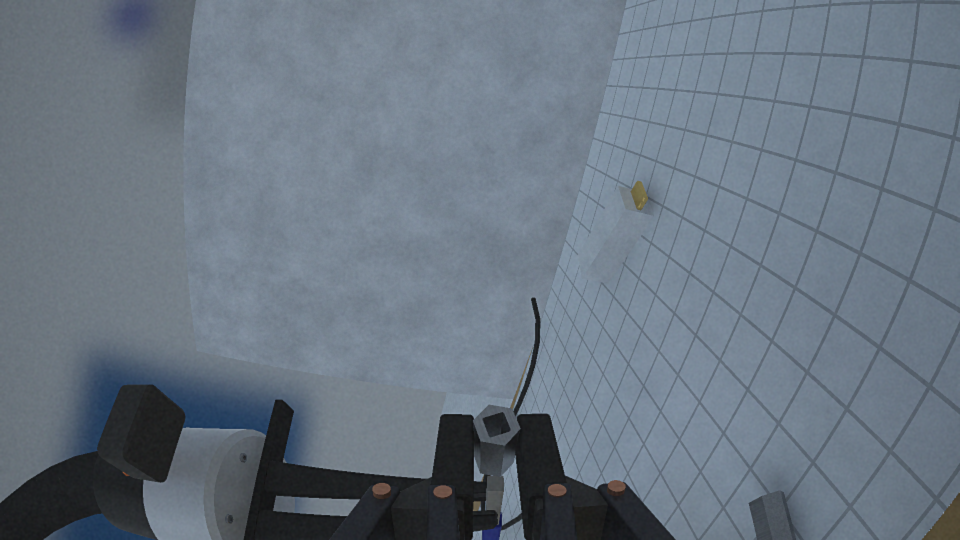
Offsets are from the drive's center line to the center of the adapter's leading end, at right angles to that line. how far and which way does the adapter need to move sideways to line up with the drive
1 mm right

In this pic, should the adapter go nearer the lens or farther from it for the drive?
Nearer

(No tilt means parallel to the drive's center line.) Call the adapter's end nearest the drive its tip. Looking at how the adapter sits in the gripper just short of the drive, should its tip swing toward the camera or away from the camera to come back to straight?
Its tip should swing 2° toward the camera.

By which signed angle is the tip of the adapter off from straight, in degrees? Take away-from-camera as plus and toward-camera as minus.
+2°

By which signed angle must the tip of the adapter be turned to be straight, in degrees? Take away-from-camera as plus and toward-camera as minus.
-2°

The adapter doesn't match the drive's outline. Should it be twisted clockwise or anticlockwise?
clockwise
